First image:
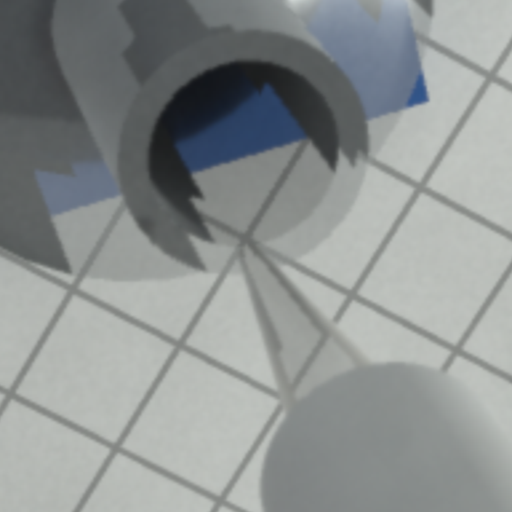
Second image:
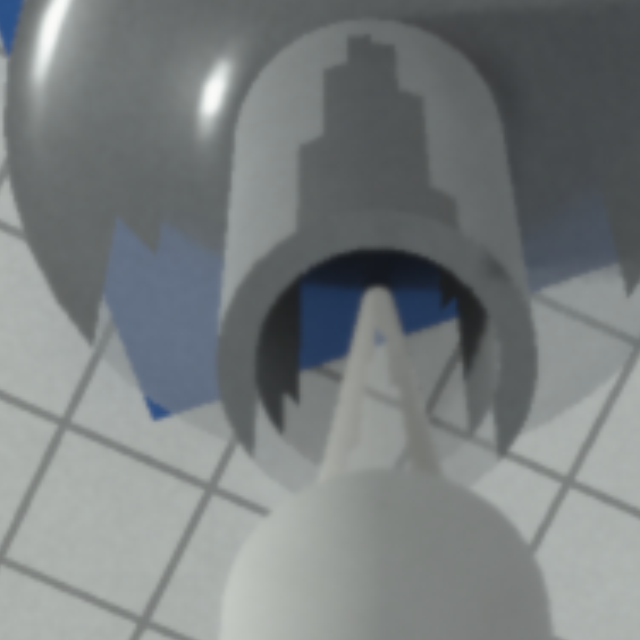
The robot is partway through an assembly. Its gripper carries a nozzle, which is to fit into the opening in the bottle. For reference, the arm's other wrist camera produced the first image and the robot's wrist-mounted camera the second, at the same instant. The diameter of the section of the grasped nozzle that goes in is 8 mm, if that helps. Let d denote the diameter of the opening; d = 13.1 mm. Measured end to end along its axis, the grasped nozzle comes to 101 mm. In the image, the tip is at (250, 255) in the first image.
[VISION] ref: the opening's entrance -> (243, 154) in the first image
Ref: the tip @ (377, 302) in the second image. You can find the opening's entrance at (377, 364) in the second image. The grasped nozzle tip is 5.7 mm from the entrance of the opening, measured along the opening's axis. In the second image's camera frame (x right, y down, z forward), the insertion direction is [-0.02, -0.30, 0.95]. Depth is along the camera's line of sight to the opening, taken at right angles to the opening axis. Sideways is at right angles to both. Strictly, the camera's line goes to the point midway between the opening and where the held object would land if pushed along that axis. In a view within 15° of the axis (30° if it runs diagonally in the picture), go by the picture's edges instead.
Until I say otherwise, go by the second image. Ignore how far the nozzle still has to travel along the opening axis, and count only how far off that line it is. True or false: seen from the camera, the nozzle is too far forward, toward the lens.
True
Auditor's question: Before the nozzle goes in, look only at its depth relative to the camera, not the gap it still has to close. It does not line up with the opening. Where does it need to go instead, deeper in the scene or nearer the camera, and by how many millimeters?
Deeper in the scene, 5.4 mm
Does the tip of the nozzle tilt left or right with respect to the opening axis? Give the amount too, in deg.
0°
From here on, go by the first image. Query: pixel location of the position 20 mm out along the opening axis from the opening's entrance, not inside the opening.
(298, 240)
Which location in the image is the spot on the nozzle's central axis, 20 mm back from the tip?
(308, 353)
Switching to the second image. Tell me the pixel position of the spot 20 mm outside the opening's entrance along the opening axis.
(382, 504)
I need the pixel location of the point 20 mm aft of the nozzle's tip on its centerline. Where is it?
(381, 441)
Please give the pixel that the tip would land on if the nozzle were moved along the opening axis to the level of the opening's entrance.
(376, 267)
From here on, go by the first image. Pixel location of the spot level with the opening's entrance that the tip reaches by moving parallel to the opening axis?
(235, 231)
